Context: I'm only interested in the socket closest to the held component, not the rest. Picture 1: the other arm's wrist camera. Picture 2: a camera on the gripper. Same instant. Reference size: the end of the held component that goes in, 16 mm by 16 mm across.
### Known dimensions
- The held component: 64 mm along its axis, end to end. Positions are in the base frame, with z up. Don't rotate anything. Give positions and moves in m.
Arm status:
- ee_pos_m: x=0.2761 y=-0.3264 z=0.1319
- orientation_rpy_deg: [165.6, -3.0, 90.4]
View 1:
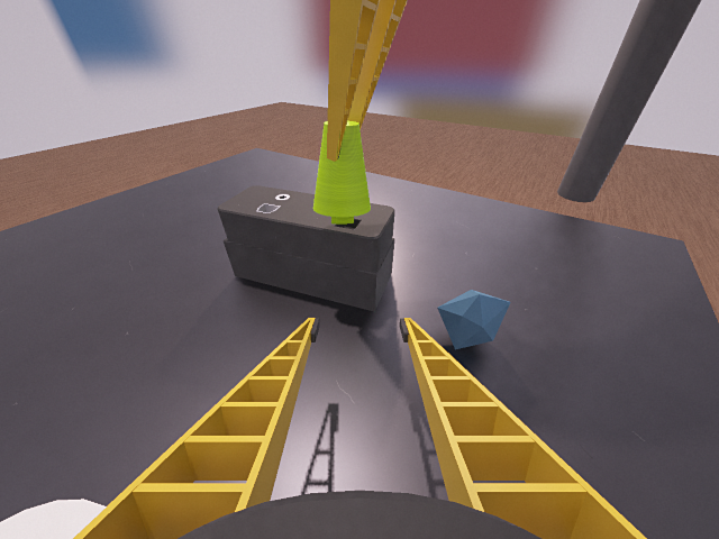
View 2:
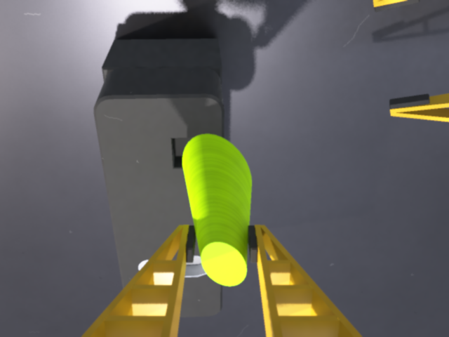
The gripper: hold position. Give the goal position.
x=0.2761 y=-0.3264 z=0.1319
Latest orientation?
[165.6, -3.0, 90.4]
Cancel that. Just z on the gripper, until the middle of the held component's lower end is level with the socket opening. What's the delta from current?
x=0.0000 y=0.0000 z=-0.0098
